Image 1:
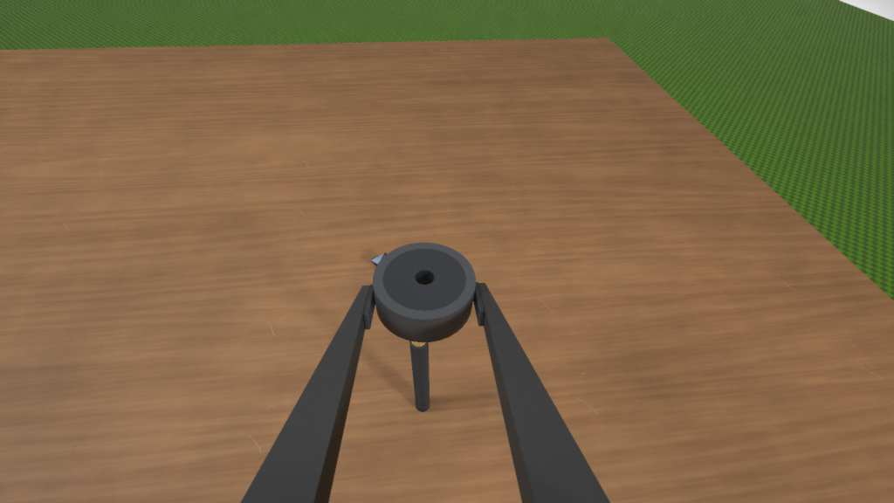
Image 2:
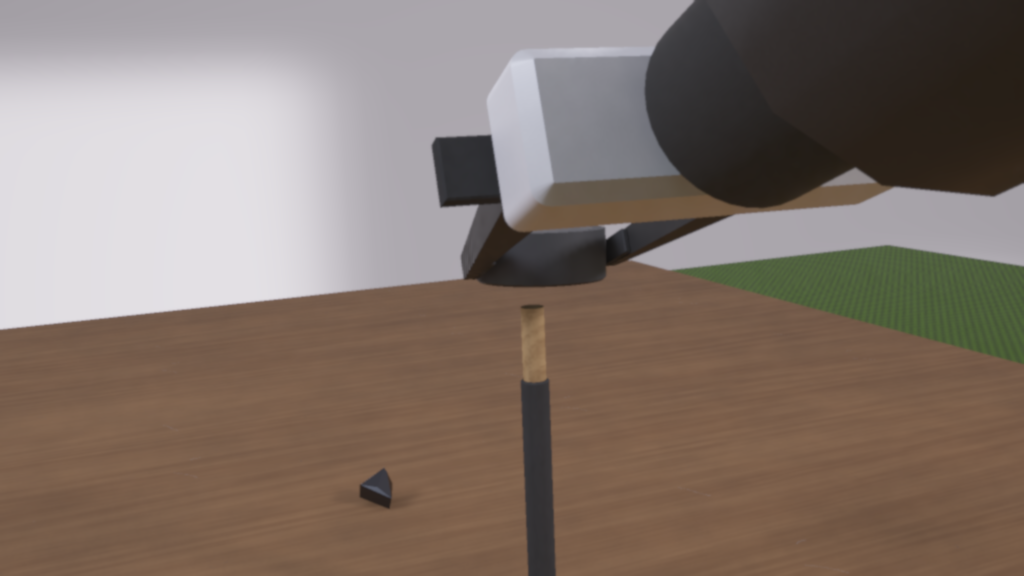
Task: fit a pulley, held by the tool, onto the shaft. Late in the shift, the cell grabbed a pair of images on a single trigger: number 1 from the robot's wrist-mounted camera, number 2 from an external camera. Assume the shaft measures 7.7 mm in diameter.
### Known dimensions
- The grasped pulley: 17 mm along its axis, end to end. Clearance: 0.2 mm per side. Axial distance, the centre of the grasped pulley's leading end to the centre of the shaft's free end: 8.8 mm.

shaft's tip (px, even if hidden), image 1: [417, 313]
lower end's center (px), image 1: [424, 302]
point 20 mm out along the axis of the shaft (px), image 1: [415, 287]
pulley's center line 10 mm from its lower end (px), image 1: [424, 287]
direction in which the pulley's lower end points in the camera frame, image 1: [-0.05, 0.70, 0.71]
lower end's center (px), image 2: [541, 279]
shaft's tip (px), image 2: [532, 306]
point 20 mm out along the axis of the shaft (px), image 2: [529, 247]
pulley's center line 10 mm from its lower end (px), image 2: [540, 249]
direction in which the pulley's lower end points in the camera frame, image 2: [0.03, 0.99, 0.12]
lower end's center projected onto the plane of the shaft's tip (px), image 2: [542, 305]
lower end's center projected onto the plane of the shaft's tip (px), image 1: [424, 313]
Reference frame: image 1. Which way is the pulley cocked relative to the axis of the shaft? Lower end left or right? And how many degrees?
left, 2 deg
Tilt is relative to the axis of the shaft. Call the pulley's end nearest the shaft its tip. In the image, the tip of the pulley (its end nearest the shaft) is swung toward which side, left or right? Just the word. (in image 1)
left
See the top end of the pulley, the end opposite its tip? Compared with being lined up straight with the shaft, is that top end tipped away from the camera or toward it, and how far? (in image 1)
Away from the camera, 3 degrees.
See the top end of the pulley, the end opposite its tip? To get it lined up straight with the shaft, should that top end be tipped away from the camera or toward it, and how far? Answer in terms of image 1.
Toward the camera, 3 degrees.
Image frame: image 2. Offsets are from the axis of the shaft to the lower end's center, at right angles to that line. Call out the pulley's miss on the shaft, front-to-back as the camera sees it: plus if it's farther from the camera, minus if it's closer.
+1.1 mm
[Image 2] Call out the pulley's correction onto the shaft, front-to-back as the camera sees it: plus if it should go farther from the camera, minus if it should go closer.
-1.1 mm
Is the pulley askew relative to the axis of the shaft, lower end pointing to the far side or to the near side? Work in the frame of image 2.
near side
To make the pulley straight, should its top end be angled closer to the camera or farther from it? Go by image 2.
It should be angled closer to the camera.
